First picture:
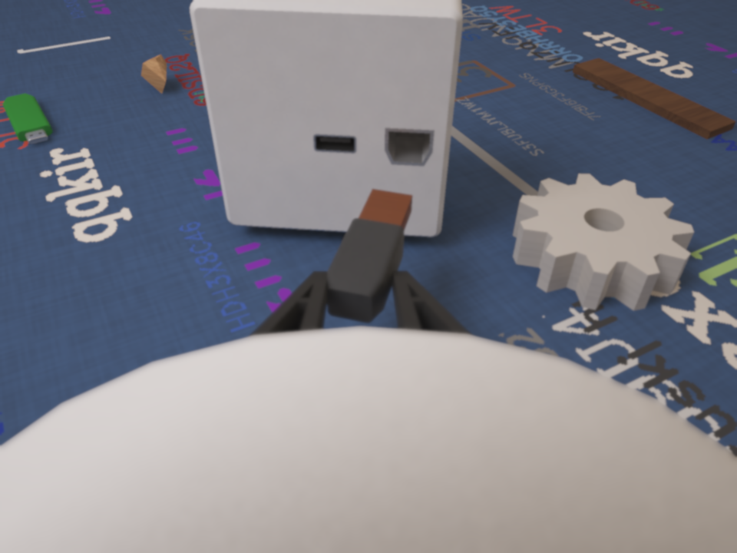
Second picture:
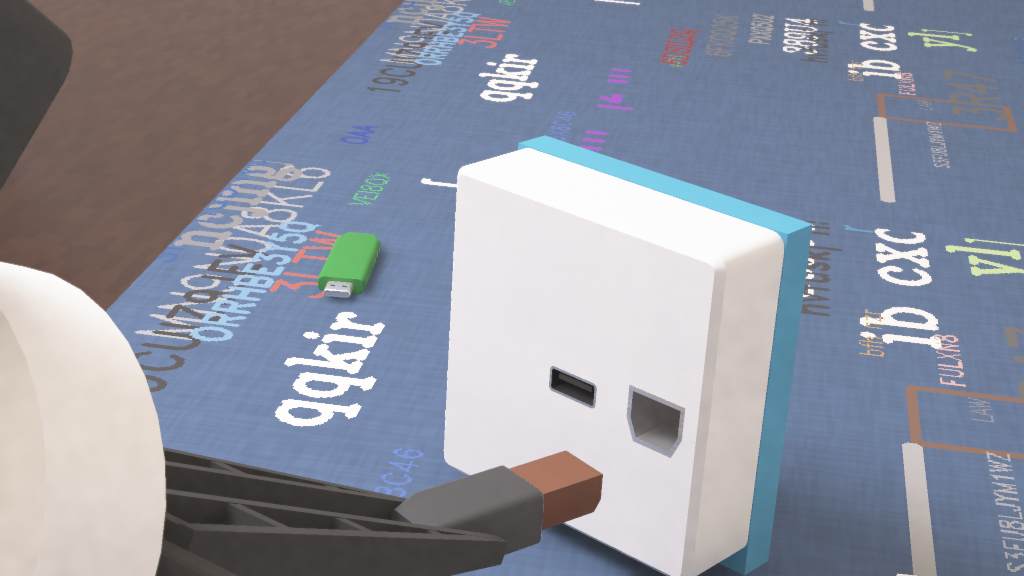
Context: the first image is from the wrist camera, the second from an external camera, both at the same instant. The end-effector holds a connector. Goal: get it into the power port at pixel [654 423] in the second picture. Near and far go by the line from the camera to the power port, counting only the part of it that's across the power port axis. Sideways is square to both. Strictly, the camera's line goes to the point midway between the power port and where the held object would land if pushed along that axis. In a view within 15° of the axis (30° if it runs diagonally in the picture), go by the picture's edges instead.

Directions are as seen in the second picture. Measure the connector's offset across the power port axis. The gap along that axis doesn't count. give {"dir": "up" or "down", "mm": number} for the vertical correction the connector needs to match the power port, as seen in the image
{"dir": "up", "mm": 4.7}
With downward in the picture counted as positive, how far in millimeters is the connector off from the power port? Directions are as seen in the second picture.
+4.7 mm
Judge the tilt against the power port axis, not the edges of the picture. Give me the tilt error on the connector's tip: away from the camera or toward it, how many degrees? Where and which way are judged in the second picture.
Toward the camera, 8°
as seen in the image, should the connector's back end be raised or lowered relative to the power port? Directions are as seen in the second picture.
it should be lowered.
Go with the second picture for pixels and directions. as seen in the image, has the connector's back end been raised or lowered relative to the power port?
it's been raised.
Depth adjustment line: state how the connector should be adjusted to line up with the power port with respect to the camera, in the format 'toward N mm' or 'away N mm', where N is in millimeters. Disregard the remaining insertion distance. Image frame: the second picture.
toward 9.2 mm
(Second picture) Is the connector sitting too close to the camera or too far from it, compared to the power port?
Too far
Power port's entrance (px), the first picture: (408, 147)
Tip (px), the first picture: (392, 205)
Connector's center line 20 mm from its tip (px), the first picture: (375, 245)
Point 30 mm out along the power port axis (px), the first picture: (404, 202)
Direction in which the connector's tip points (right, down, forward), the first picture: [0.26, -0.65, 0.72]
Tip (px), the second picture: (583, 482)
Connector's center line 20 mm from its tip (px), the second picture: (508, 507)
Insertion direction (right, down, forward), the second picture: [0.67, -0.25, 0.70]
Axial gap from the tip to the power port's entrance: 18.2 mm
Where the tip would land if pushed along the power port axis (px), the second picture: (636, 455)
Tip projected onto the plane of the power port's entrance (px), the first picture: (395, 173)
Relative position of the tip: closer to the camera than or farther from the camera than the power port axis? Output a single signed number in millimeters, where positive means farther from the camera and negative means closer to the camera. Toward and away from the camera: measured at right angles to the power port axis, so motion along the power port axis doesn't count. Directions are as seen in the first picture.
9.7
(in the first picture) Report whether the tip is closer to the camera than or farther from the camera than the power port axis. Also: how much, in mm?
9.7 mm farther
